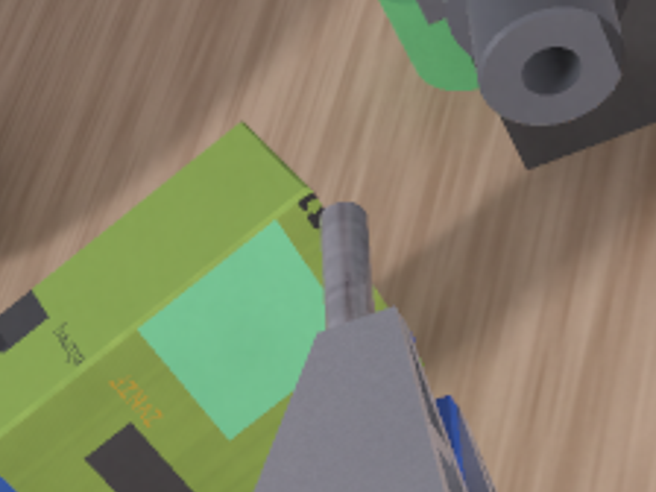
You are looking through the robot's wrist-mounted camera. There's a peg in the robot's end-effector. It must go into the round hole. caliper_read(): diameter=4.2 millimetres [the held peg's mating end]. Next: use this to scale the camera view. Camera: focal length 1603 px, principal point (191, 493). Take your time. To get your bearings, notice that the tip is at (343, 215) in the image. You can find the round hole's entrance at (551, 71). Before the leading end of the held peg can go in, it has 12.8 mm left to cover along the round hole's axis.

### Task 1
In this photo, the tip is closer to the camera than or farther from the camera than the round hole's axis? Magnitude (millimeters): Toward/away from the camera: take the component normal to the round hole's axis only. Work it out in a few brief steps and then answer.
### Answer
Tip at (343, 215), round hole at (551, 71)
Gap along the axis ≈ 12.8 mm
Pushed straight in, it lands at (336, 118)
Its miss has a component of 10.9 px farther from the camera
Scale that way ≈ 8.67 px/mm
Offset = 10.9 / 8.67 = 1.3 mm
So: Farther, 1.3 mm
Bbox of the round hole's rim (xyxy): [521, 46, 582, 95]
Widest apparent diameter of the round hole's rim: 62 px
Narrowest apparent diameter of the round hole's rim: 47 px
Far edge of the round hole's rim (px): (552, 94)
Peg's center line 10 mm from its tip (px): (348, 298)
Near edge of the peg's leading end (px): (340, 202)
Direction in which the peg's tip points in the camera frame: [0.01, -0.80, 0.60]
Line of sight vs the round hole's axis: 40°
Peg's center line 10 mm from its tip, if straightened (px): (348, 298)
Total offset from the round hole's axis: 19.6 mm
